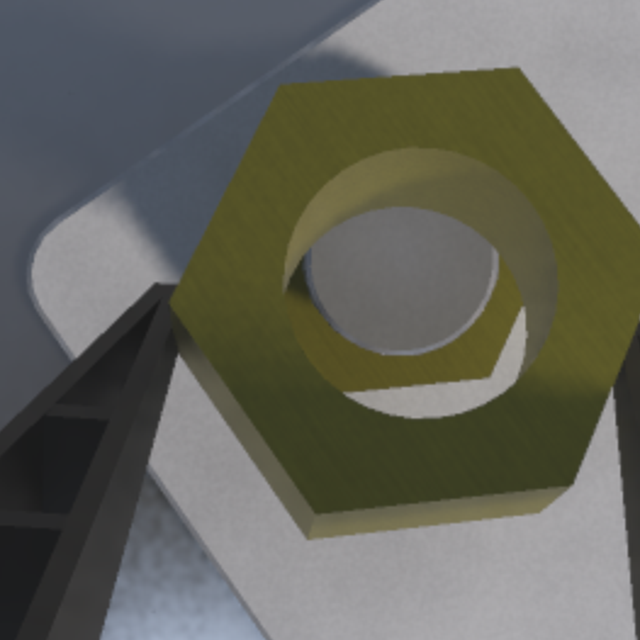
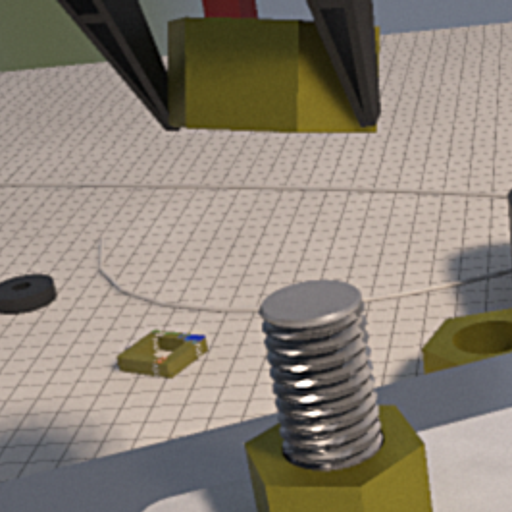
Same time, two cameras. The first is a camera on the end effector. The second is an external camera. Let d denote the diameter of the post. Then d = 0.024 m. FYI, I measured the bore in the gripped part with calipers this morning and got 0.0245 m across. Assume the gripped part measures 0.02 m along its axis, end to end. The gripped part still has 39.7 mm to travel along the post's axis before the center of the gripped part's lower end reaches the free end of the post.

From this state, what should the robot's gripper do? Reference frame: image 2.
Swing the gripped part's back end 10° left and 14° closer to the camera, pivoting on its leading end. Shift the gripped part 2 mm right and 4 mm farther from the camera. Then slide it straight on.

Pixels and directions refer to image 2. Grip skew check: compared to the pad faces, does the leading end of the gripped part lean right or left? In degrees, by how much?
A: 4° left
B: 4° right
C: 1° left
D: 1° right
A
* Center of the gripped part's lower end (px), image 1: [403, 327]
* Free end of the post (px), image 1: [402, 258]
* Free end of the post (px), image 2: [310, 299]
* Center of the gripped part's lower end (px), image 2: [271, 129]
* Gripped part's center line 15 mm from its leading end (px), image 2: [271, 52]
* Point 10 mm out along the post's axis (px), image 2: [303, 256]
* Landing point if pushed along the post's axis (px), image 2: [300, 308]
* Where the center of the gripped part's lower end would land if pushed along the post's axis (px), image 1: [397, 300]

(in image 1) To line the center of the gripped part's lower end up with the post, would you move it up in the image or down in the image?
Up

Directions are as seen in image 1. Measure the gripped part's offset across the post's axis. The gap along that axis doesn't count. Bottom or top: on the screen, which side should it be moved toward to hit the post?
top
